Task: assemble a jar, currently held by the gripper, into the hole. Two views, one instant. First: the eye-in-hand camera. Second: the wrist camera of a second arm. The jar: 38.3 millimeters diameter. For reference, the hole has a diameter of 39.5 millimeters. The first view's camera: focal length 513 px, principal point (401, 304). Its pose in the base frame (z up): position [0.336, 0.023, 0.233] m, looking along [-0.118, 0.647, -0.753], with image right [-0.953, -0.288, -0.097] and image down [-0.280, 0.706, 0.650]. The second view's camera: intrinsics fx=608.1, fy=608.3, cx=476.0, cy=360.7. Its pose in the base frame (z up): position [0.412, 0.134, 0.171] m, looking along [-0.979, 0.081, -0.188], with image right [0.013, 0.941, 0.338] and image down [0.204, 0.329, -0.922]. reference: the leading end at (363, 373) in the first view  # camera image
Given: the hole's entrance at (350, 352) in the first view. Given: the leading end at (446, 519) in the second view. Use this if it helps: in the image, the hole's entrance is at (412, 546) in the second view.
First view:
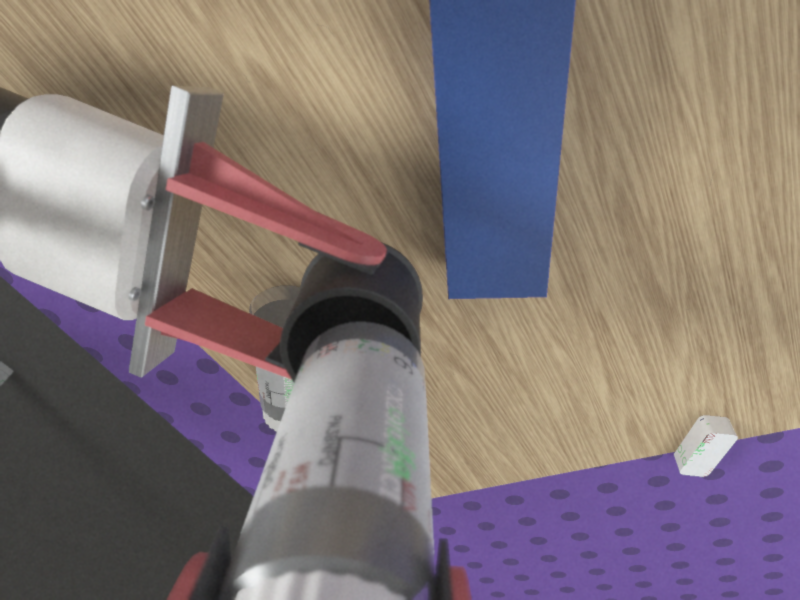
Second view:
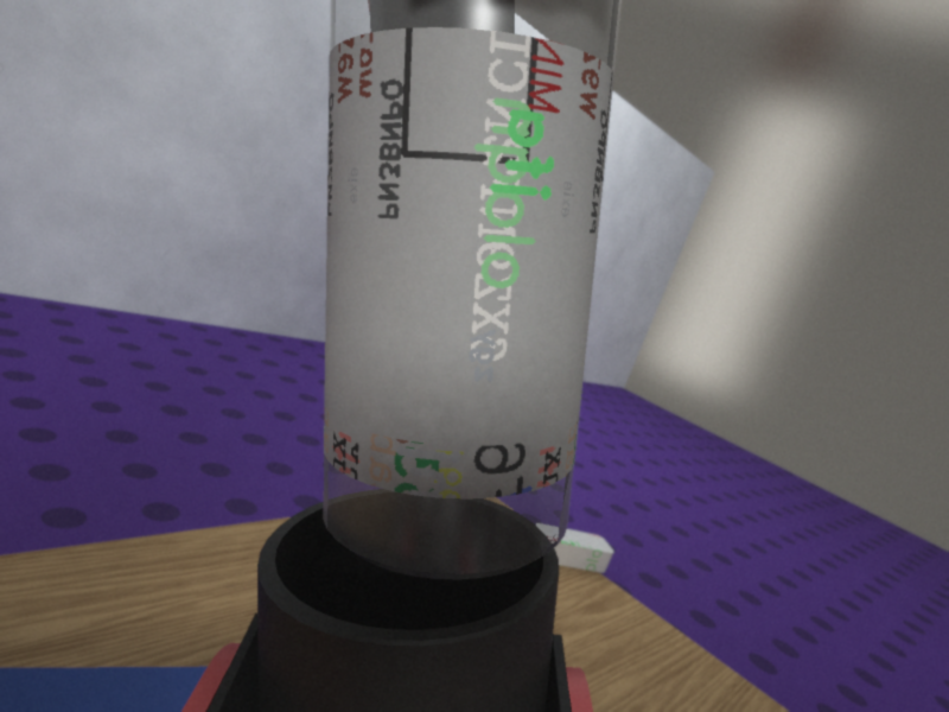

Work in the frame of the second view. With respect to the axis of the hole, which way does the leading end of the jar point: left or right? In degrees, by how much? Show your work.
Leading end at (446, 519)
50 mm back along its center line: (465, 196)
If it were straight, that would be at (465, 196)
The difference has a component of 0.0 px left
At about 6.99 px/mm, that's 0.0 / 6.99 = 0.0 mm
Its rear end leans asin(0.0 / 50) = 0° that way
Final answer: 0 deg
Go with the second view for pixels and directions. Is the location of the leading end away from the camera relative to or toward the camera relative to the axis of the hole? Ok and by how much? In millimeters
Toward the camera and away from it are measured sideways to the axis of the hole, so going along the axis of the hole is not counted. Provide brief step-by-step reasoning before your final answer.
The second view: leading end at (446, 519), hole at (412, 546)
The first view: leading end at (363, 373), hole at (350, 352)
Let g be the gap along the axis, d the offset away from the second view's camera, and s the offset to the right in the second view
s ≈ 4.9 mm
In the second view it looks 4.2 mm out along the axis: 0.88 g + 0.48 d - 0.01 s = 4.2
In the first view it looks 5.4 mm across the axis (right is positive): 1.0 d - 0.06 s = 5.4
Solving: g = 1.7 mm, d = 5.7 mm
Final answer: 5.7 mm away
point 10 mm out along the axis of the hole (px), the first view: (346, 370)
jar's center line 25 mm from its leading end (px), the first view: (356, 424)
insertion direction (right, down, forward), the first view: [0.01, -0.43, 0.90]
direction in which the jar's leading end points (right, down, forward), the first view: [0.01, -0.43, 0.90]
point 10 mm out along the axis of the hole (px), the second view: (415, 484)
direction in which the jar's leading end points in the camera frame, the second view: [-0.06, 0.98, 0.20]
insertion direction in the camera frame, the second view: [-0.06, 0.98, 0.20]
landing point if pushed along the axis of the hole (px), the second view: (445, 529)
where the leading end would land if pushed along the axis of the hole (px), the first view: (364, 370)
